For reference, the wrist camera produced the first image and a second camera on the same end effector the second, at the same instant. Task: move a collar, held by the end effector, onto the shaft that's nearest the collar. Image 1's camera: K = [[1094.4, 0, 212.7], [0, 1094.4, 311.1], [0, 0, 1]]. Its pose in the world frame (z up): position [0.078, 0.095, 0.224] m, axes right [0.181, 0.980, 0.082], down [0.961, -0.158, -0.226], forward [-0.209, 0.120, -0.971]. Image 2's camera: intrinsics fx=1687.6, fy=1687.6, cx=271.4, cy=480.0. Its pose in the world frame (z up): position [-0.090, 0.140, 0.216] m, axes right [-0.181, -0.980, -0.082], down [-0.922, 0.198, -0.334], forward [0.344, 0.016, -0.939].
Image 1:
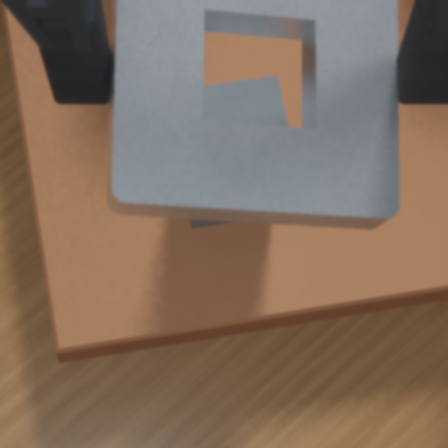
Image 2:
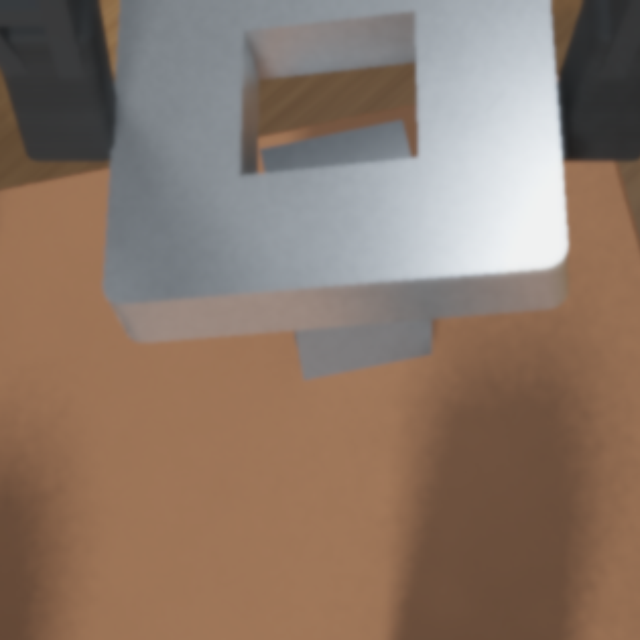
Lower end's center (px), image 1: (248, 87)
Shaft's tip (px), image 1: (240, 125)
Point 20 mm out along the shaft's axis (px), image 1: (253, 76)
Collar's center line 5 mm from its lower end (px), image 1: (255, 77)
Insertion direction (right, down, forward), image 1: [-0.08, 0.23, 0.97]
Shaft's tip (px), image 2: (345, 197)
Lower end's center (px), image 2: (341, 139)
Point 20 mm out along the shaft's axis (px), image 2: (337, 102)
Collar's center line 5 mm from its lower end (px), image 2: (333, 112)
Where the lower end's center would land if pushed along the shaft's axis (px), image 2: (346, 203)
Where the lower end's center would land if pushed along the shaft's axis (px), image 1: (239, 121)

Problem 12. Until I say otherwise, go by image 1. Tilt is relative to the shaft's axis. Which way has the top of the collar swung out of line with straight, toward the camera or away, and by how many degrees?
Toward the camera, 3°

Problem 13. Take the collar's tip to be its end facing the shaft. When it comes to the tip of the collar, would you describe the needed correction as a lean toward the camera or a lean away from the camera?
Toward

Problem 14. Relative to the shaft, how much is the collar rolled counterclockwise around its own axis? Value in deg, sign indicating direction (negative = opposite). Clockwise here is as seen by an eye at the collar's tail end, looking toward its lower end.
-11

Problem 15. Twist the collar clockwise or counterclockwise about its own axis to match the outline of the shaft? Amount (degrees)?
11° counterclockwise

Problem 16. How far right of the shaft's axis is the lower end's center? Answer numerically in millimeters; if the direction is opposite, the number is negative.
-0.3

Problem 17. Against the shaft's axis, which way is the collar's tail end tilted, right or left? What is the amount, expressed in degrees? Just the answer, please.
7° right

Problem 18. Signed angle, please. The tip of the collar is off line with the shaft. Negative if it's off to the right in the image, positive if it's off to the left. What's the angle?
7°

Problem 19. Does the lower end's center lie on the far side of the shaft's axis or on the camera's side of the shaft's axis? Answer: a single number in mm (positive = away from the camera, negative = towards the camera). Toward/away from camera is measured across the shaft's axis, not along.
0.8

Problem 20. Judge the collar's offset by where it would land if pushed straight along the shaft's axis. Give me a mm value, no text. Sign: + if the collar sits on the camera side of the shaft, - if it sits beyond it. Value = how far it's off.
-0.8
